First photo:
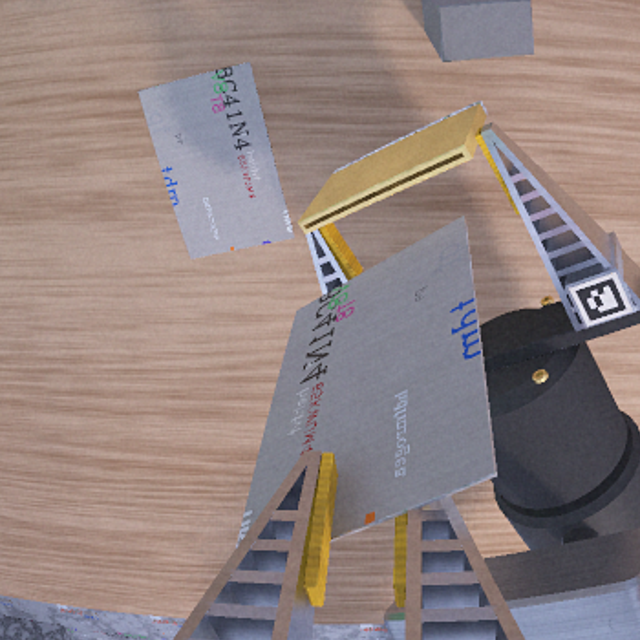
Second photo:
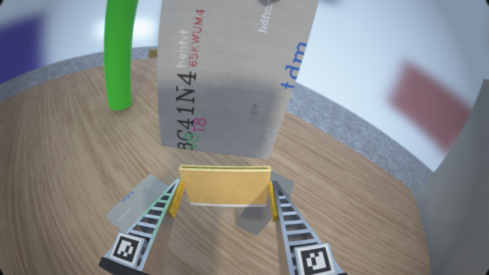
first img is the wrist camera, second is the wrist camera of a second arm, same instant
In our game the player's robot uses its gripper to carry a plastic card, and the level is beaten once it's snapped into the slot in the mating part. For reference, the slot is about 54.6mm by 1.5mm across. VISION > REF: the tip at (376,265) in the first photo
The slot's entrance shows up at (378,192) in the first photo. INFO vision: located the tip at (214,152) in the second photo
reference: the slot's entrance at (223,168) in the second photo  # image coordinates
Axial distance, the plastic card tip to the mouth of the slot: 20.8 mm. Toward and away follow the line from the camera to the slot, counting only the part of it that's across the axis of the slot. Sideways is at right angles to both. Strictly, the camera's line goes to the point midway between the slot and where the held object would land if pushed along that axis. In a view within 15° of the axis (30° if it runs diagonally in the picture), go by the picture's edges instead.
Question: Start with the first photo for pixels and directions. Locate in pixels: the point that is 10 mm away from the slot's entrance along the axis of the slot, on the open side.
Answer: (369,208)
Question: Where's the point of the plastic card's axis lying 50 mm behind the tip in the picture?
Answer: (362,390)
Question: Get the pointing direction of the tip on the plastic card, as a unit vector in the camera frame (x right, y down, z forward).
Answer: [-0.03, -0.53, 0.85]
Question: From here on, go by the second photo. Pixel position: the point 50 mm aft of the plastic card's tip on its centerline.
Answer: (230,45)
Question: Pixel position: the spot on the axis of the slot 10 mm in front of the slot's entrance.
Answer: (222,155)
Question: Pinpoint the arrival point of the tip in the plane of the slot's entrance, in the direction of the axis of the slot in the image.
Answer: (218,181)
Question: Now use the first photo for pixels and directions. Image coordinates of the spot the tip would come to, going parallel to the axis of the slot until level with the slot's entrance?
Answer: (394,227)
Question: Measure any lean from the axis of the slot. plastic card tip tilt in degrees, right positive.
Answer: -9
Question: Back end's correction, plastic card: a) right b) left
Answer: b
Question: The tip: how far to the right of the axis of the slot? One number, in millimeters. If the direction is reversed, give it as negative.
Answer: 8.6
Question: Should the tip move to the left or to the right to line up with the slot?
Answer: Left
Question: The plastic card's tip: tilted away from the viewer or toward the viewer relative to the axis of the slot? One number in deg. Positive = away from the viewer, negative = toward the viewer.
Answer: 7
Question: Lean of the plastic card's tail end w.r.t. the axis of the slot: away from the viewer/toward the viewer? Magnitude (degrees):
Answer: Toward, 7°
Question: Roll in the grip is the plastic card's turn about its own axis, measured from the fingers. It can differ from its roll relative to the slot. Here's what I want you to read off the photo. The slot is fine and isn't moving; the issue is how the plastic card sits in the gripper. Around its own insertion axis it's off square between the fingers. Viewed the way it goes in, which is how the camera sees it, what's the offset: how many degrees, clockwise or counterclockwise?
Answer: 31 degrees counterclockwise
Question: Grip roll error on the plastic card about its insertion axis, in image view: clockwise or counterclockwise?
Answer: counterclockwise
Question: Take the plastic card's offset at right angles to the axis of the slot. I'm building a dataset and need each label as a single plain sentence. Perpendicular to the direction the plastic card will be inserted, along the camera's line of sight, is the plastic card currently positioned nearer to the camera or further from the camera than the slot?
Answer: It is positioned further from the camera.
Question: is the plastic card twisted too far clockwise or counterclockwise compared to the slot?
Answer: counterclockwise
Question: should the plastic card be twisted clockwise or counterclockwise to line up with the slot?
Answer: clockwise
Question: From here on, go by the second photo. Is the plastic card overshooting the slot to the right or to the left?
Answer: left
